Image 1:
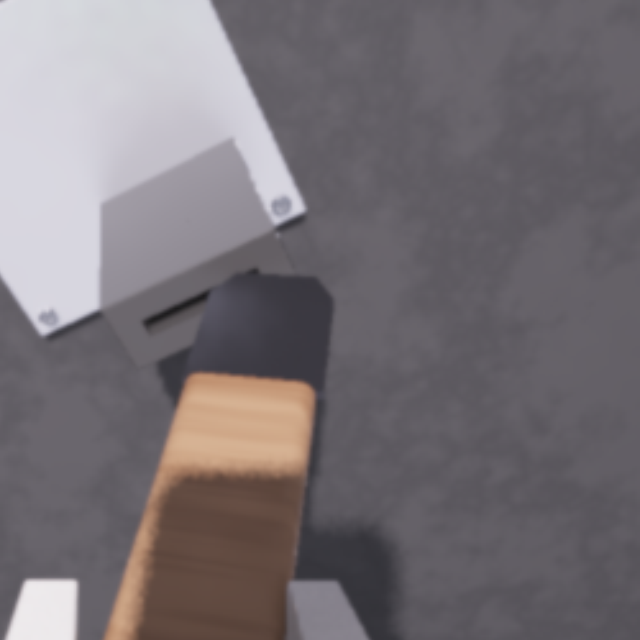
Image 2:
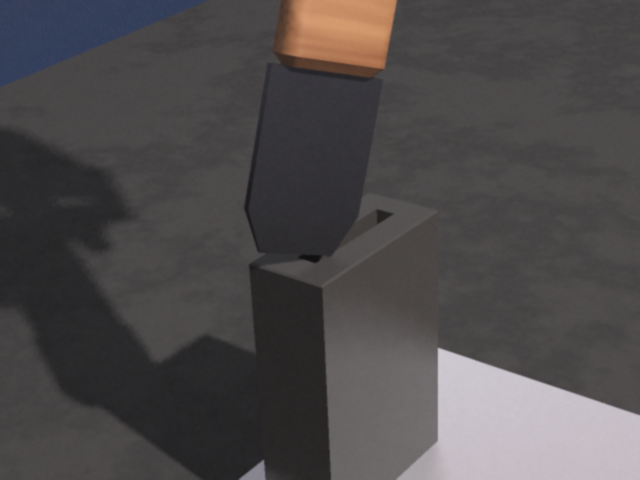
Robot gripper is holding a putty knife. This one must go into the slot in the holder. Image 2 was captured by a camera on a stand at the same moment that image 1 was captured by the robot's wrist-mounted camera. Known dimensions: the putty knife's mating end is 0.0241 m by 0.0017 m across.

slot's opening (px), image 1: (202, 302)
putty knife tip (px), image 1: (276, 276)
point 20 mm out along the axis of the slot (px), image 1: (213, 354)
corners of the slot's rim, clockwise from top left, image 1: (141, 321), (256, 266), (265, 283), (150, 336)
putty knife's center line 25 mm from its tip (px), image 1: (259, 353)
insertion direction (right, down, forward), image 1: [-0.03, -0.47, 0.88]
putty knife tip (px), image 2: (295, 253)
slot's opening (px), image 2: (347, 234)
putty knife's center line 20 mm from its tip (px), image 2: (313, 149)
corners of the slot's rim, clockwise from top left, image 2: (296, 257), (376, 209), (394, 213), (315, 263)
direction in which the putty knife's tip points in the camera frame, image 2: [-0.17, 0.97, 0.19]
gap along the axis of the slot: 2.6 mm
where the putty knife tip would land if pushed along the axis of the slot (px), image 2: (296, 266)
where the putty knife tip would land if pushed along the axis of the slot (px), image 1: (273, 270)

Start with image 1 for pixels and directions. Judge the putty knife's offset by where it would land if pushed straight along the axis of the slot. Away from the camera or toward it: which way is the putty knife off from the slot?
toward

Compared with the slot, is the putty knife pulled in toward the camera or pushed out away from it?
Pulled in

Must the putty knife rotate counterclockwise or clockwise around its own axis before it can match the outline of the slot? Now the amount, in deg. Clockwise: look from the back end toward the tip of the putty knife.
counterclockwise, 22°

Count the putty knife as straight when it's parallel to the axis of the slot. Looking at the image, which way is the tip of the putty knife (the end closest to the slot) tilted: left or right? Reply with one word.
right

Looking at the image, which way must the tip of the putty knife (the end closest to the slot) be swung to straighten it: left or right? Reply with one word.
left

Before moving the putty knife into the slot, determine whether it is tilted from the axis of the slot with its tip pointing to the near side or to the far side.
near side

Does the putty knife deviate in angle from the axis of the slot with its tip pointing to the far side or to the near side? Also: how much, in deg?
near side, 2°

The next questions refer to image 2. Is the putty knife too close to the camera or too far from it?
Too close
